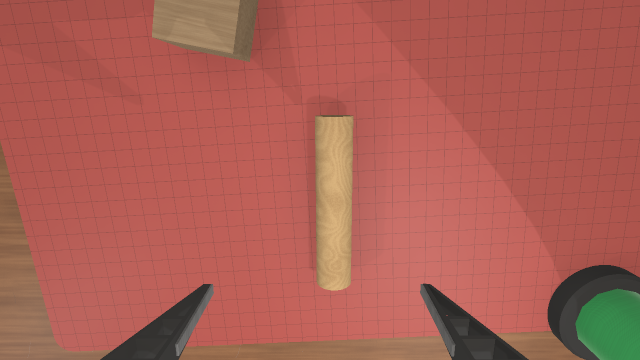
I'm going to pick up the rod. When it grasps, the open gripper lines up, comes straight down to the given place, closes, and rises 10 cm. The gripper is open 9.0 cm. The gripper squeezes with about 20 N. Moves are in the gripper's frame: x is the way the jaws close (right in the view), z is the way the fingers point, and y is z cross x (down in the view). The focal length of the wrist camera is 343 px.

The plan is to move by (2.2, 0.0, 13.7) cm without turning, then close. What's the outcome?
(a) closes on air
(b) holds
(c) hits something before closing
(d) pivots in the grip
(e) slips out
b
